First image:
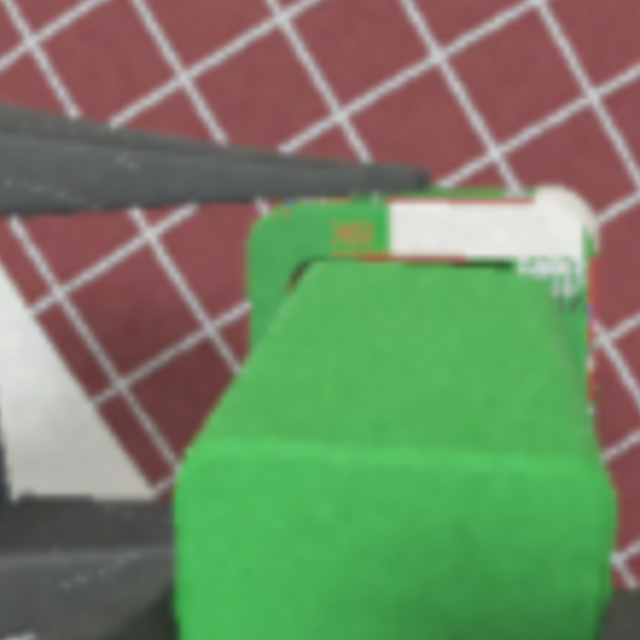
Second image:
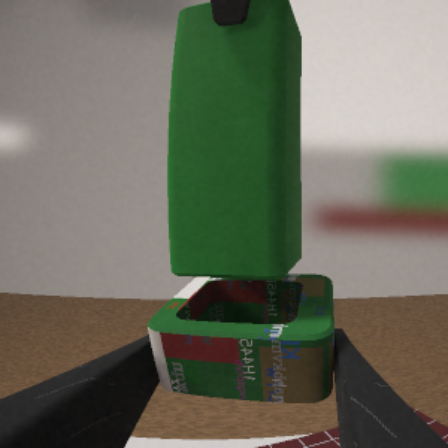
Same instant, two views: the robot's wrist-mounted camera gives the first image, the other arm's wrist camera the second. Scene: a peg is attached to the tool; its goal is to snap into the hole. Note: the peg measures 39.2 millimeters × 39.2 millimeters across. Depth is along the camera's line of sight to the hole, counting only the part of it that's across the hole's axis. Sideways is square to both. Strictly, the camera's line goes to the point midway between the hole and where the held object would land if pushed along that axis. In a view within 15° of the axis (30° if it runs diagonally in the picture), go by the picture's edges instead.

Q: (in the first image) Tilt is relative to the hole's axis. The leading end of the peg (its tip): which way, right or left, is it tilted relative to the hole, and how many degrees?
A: Left, 4.9°

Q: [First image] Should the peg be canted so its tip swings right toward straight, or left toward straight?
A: Right

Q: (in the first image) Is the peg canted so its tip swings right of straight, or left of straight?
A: Left

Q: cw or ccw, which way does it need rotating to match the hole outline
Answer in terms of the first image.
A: ccw

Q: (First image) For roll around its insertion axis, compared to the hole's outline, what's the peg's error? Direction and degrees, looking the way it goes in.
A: Clockwise 4.2°

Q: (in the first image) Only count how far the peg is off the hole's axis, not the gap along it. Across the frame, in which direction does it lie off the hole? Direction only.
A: right

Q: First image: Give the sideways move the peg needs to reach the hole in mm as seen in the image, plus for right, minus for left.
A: -2.5 mm

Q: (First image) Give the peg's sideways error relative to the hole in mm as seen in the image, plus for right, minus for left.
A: +2.5 mm

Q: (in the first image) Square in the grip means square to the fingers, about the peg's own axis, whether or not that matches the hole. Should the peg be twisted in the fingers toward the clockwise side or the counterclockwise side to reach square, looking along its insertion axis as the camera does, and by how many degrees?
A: the counterclockwise side, 4.2 degrees

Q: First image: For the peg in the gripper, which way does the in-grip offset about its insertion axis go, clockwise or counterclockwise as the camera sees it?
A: clockwise

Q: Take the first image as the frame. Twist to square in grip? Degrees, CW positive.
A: -4.2°

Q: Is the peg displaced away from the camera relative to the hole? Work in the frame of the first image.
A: No

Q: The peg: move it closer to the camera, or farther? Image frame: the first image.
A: Farther

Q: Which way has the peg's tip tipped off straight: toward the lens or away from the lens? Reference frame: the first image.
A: Away from the lens, by 2.9°.
